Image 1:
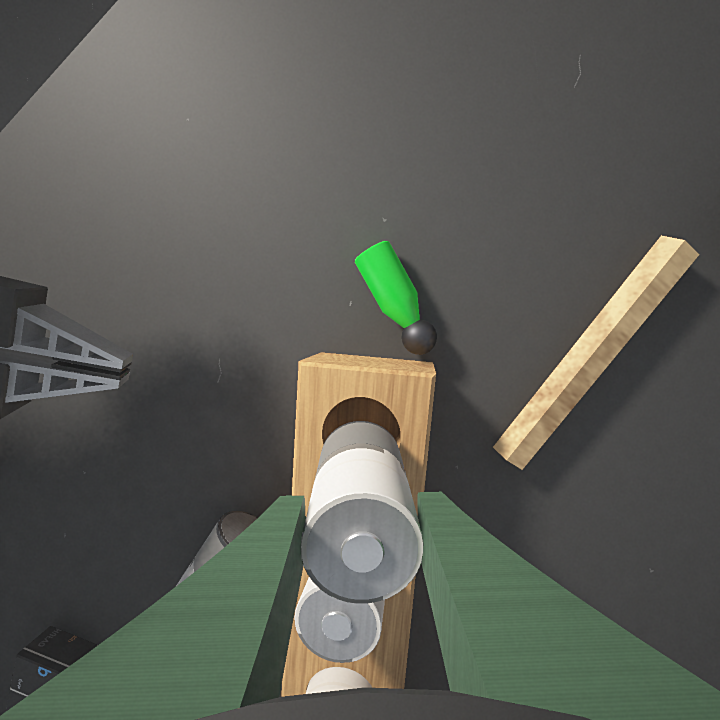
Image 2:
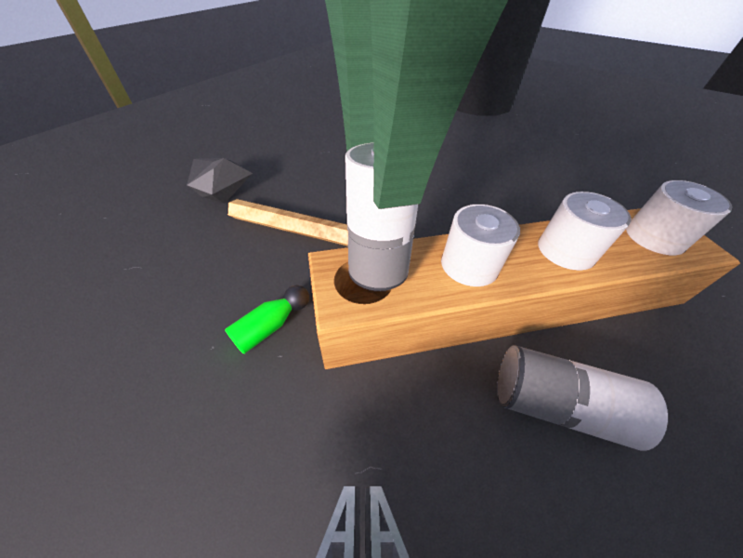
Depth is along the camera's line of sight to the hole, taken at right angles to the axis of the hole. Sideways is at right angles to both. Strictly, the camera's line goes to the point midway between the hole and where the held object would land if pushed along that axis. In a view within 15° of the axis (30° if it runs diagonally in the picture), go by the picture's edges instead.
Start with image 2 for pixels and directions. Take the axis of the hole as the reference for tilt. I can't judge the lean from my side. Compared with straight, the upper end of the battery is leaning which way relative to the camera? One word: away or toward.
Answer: away
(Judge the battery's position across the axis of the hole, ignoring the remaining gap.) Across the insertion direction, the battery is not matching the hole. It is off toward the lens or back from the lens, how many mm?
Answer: Back from the lens, 2 mm.
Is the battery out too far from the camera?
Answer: Yes
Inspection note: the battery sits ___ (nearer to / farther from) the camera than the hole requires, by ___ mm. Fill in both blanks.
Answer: Farther from, 2 mm
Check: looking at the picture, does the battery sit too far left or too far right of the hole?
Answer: Too far right
